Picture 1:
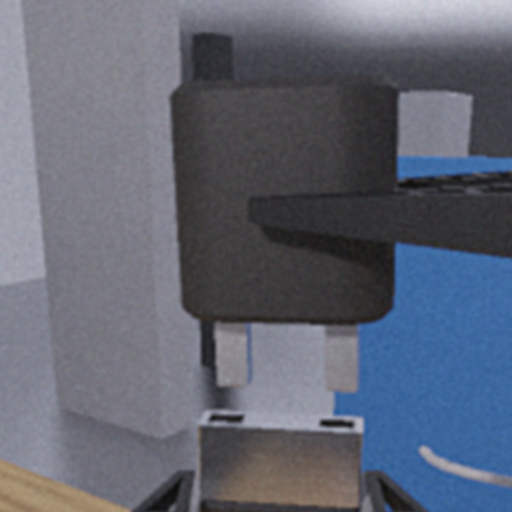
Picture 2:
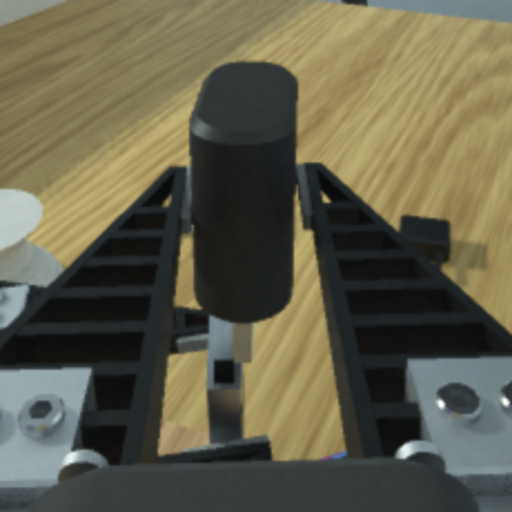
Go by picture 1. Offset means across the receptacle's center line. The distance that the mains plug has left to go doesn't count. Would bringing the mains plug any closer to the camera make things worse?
No

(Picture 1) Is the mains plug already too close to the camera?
No

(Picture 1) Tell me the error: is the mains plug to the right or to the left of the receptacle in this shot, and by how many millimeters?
To the right, 1 millimeter

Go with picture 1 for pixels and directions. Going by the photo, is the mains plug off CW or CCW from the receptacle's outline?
It's off 5.2° CW.

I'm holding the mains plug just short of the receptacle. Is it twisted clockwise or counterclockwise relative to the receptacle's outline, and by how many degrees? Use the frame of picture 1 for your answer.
Clockwise, 5.2 degrees.

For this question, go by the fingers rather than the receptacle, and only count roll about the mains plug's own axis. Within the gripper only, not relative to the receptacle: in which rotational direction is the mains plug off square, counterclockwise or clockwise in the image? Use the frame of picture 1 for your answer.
Clockwise

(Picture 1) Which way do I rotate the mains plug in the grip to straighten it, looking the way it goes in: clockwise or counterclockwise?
counterclockwise

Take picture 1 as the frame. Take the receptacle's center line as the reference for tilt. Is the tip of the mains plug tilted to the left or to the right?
The tip is tilted to the right.

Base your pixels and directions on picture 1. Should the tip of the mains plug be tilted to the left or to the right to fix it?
The tip should be tilted to the left.
